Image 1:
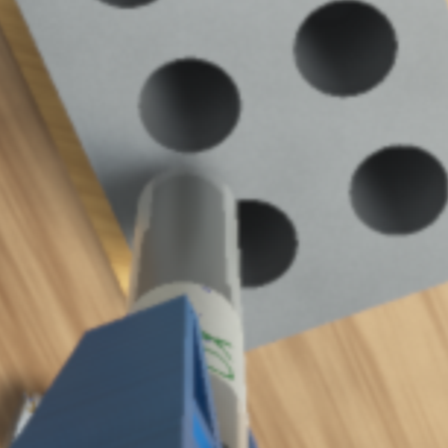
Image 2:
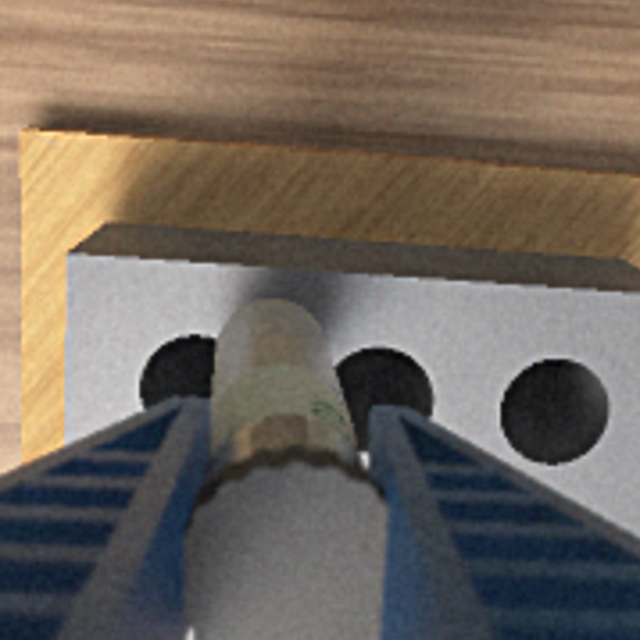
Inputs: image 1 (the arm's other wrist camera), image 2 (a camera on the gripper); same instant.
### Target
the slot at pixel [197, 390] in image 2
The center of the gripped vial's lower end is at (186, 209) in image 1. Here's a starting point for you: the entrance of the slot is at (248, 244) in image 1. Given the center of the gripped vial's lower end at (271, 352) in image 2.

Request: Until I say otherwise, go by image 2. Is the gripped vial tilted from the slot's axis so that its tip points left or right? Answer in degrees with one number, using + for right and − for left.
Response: -3
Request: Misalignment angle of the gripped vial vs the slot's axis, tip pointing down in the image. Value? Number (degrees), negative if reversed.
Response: -1
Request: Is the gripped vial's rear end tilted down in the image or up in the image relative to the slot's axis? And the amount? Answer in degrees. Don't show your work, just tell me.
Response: Down, 1 degree
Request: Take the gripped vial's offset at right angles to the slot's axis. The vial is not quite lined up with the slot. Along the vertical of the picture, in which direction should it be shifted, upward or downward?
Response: Downward
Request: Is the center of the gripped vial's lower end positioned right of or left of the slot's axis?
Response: Right
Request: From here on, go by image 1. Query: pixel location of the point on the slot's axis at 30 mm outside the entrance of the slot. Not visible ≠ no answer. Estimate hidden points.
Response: (256, 342)
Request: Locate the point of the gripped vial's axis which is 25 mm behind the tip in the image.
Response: (184, 279)
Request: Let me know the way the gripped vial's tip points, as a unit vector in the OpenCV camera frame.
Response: [0.01, -0.27, 0.96]
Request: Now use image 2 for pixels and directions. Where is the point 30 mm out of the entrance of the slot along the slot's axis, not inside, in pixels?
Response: (177, 448)
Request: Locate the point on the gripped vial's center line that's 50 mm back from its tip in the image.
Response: (282, 454)
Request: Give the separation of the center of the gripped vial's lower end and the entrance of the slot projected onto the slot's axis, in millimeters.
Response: 2 mm
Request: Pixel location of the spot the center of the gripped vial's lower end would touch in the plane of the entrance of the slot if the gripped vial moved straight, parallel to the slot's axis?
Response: (272, 349)
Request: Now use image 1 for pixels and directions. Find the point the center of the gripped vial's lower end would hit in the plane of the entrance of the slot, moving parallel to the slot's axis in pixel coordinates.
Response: (186, 204)
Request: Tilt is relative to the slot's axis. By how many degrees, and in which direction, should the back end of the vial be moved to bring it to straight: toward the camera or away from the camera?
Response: 3°, away from the camera
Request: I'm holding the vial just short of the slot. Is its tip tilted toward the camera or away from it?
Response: Away from the camera.
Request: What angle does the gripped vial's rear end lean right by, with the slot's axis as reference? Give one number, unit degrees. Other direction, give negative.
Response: -1
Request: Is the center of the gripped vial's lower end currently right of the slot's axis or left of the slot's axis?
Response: Left
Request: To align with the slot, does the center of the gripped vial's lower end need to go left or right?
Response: Right
